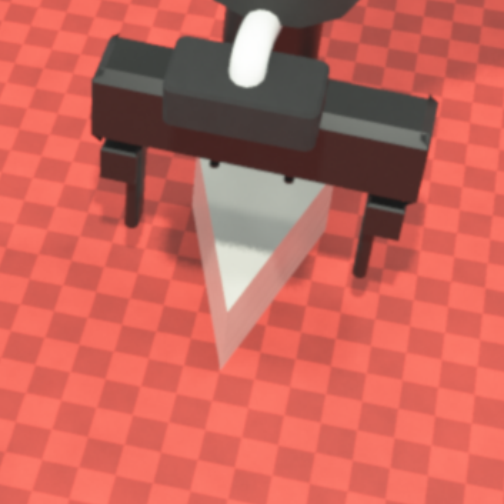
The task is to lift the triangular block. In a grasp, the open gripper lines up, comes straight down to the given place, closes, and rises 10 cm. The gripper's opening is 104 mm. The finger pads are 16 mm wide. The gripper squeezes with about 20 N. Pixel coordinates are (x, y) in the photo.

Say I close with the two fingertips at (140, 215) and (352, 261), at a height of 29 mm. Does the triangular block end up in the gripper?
Yes.
